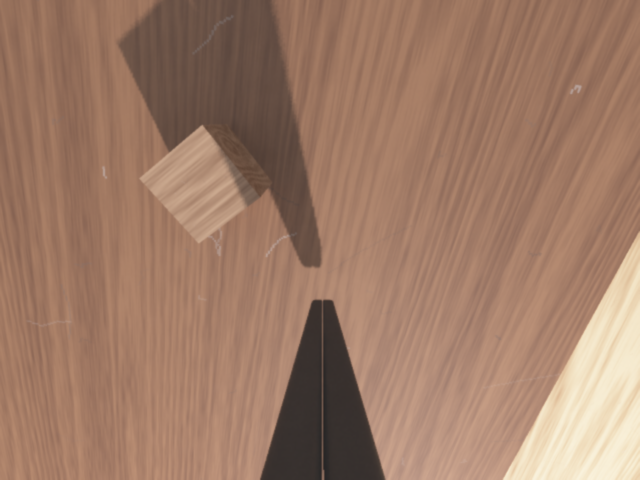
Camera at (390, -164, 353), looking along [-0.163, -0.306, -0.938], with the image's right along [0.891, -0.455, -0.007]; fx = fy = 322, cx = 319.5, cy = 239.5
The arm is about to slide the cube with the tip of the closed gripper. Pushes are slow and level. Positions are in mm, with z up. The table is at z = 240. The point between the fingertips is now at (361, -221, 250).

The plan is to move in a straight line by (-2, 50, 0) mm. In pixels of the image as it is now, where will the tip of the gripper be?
(246, 188)

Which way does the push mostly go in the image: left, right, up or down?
up

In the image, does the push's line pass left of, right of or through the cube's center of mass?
Right of it

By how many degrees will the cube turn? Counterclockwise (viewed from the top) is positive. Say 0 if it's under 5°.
19

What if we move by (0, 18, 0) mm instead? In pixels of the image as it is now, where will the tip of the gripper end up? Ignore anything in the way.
(298, 265)

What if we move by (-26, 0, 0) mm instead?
(260, 333)

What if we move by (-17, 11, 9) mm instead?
(262, 316)

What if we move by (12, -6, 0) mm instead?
(359, 306)

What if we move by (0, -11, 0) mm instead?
(335, 328)
